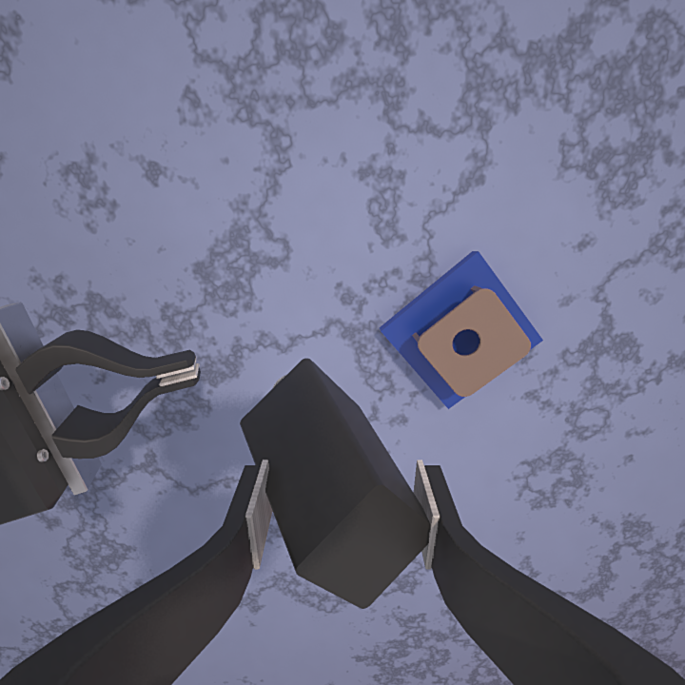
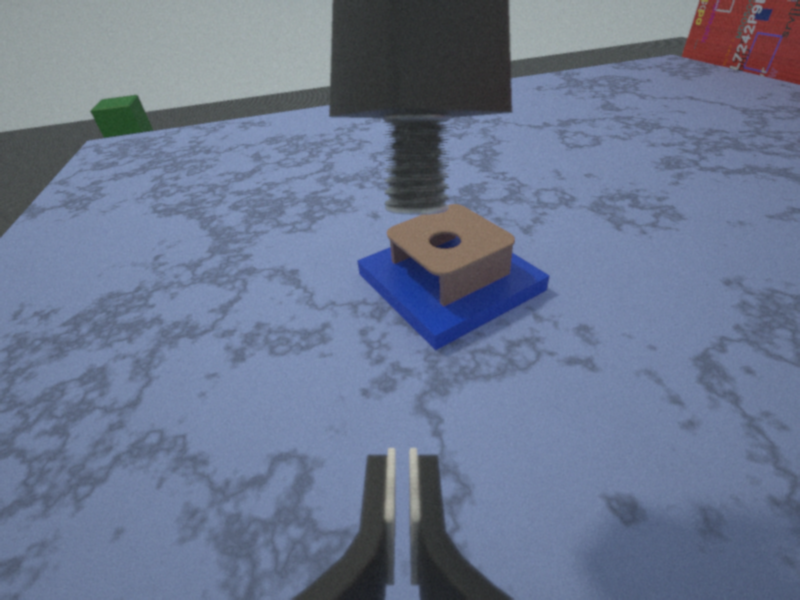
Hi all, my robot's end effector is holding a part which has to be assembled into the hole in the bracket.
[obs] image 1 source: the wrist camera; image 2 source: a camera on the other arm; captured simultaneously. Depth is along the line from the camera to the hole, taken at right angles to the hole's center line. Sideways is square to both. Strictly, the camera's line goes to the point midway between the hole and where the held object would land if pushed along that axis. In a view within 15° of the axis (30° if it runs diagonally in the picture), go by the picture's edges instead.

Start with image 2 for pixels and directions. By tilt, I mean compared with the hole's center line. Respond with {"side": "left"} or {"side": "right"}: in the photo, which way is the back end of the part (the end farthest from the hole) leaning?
{"side": "right"}
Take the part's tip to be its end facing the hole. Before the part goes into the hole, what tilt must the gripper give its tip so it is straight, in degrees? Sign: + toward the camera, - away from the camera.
-19.9°
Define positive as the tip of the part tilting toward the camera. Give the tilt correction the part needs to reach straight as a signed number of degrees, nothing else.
-19.9
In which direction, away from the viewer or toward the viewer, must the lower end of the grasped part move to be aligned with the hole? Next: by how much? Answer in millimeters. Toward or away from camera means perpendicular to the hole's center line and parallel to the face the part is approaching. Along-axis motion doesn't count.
away, 92.6 mm
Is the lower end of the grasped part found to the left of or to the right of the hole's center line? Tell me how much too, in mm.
left, 9.2 mm
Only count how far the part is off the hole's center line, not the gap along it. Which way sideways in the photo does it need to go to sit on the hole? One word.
right
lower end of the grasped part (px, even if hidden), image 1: (291, 391)
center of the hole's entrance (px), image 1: (466, 343)
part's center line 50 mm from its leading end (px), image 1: (330, 468)
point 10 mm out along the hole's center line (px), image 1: (473, 348)
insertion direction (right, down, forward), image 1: [0.00, -0.29, 0.96]
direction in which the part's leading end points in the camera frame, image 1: [-0.34, -0.28, 0.90]
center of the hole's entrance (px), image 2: (445, 239)
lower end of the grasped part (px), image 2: (416, 210)
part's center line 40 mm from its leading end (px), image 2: (417, 16)
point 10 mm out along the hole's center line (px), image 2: (445, 222)
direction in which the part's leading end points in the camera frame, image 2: [0.01, 0.94, 0.35]
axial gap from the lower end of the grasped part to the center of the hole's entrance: 67.0 mm
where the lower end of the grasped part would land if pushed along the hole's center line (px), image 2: (425, 385)
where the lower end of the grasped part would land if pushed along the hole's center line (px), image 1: (307, 342)
